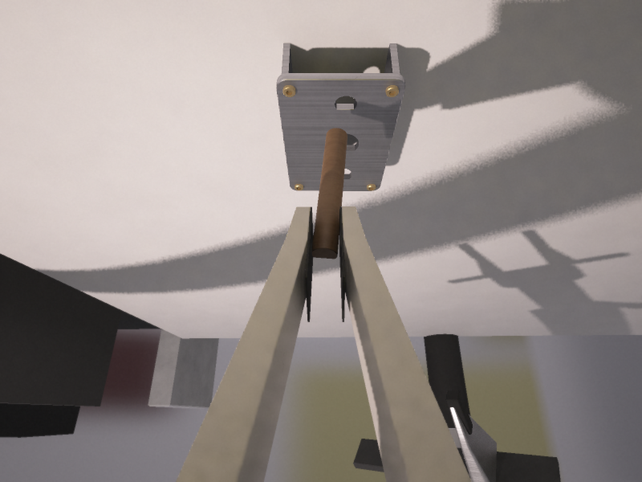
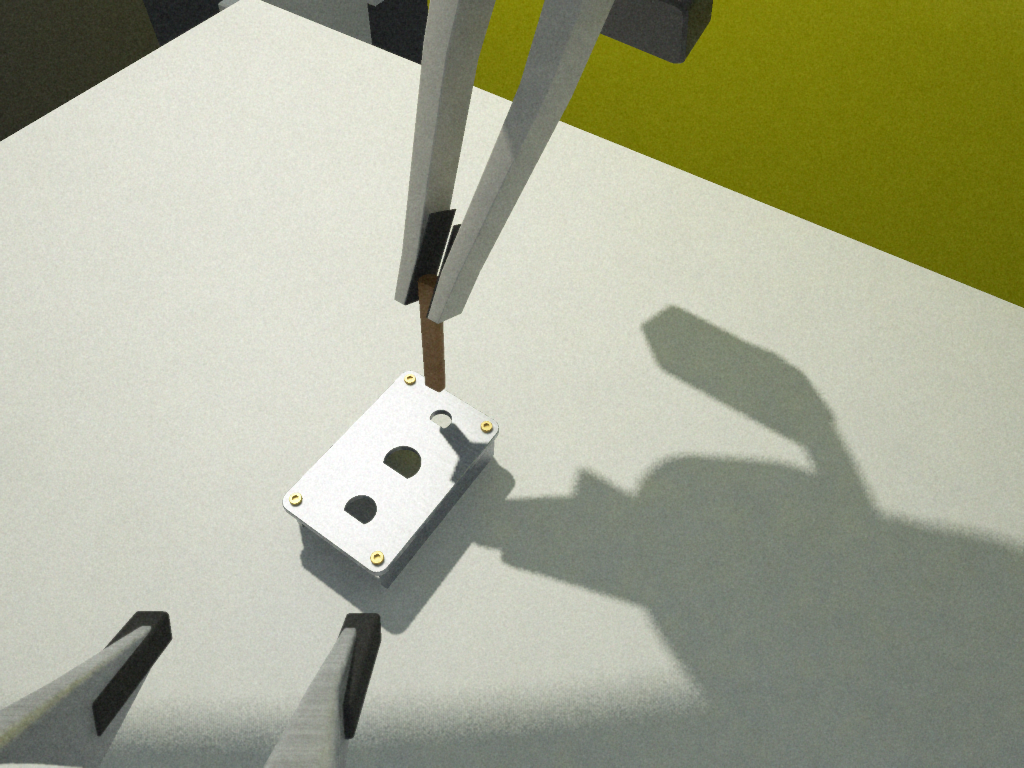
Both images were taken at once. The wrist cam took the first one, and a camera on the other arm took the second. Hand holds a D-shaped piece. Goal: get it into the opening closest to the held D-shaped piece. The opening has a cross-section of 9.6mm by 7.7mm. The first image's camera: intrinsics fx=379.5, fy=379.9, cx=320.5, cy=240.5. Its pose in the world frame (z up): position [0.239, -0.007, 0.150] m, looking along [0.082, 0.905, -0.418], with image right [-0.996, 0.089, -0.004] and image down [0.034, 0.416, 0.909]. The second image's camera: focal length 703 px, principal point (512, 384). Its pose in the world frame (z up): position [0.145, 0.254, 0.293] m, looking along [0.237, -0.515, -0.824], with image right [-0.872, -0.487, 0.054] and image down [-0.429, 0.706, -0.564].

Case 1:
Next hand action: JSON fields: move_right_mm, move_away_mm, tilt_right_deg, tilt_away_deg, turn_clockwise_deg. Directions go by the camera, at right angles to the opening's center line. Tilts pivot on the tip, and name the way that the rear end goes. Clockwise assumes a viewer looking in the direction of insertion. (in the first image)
{"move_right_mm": 4.1, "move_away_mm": 2.9, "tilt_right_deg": 5, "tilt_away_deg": 7, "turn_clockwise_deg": 1}
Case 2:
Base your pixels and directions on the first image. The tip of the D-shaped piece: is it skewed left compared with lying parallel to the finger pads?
no
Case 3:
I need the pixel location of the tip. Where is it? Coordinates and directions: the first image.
(336, 135)
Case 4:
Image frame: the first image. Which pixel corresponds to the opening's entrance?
(345, 104)
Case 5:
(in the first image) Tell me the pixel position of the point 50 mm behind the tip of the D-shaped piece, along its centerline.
(326, 238)
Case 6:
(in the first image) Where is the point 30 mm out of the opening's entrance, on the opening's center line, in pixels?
(347, 160)
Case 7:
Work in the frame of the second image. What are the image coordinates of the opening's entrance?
(440, 419)
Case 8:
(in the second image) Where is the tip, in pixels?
(435, 385)
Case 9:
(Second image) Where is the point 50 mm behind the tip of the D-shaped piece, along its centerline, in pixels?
(430, 294)
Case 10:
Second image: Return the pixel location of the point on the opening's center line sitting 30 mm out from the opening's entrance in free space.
(438, 380)
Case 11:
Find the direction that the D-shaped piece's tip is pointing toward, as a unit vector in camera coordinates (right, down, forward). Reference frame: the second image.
[-0.04, 0.68, 0.73]
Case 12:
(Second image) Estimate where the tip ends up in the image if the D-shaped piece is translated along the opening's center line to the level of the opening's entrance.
(436, 410)
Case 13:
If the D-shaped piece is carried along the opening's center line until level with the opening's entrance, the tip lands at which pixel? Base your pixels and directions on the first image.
(336, 100)
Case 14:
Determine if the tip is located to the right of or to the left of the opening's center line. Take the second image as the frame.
left
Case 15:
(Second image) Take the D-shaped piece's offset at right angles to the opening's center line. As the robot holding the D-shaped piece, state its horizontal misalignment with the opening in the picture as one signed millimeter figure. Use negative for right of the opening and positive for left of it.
+1.5 mm
